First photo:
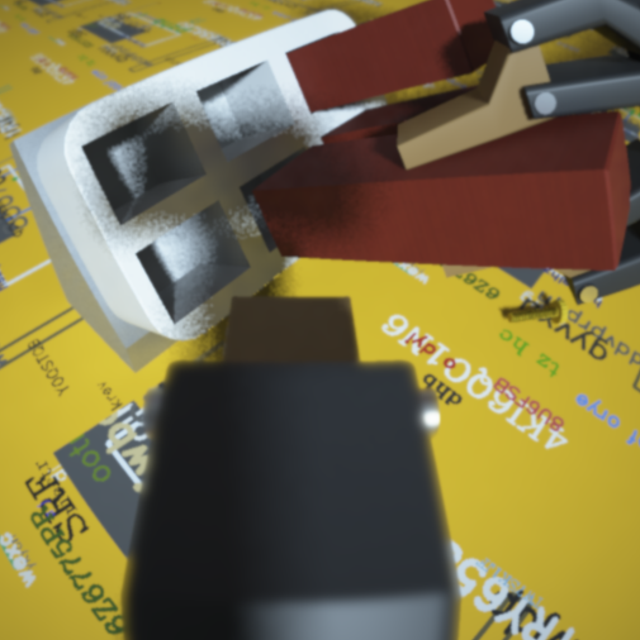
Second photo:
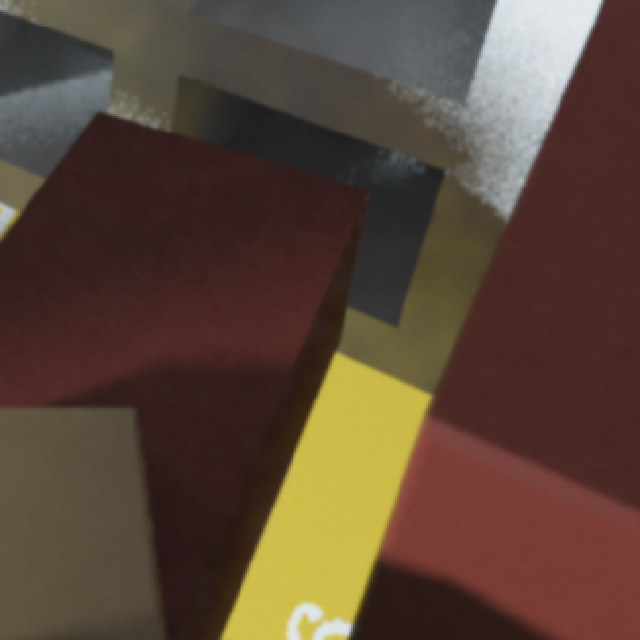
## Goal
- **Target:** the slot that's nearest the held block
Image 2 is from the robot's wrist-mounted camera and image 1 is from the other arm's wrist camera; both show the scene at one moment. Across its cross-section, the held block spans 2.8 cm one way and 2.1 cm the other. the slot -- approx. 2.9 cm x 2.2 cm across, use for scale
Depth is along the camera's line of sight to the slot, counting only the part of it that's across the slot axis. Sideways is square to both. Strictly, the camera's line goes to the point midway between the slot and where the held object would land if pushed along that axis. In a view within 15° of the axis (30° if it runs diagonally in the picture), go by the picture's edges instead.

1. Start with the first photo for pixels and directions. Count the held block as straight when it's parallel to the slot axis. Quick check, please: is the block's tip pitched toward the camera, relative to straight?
Yes

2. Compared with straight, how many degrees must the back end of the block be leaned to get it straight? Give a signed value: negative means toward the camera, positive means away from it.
-5.4°

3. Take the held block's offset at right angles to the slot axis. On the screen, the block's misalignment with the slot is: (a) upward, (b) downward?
(b) downward

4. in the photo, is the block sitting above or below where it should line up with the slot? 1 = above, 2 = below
2

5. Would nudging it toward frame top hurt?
No

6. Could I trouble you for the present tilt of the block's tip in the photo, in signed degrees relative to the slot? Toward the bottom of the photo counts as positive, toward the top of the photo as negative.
-1.7°

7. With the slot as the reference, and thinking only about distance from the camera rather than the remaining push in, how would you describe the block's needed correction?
Further from the camera

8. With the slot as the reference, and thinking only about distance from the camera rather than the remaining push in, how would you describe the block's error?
Closer to the camera than the target

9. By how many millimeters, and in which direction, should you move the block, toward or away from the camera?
4 mm away from the camera

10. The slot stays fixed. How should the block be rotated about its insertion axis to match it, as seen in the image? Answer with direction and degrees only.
clockwise 2.3 degrees
